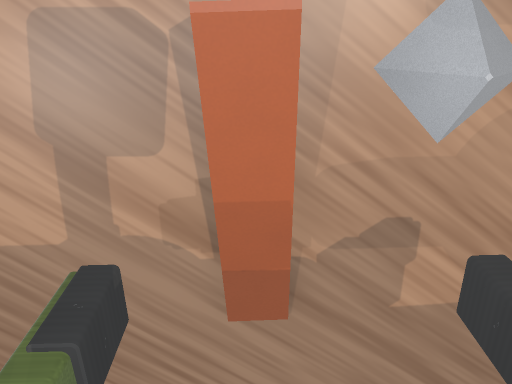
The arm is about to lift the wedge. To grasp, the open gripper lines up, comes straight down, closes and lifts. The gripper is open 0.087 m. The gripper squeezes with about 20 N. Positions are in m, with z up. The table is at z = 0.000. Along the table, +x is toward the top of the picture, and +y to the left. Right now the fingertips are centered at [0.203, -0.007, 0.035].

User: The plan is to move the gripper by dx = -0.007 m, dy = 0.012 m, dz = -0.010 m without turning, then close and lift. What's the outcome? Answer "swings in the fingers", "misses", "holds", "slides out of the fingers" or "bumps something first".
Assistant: misses
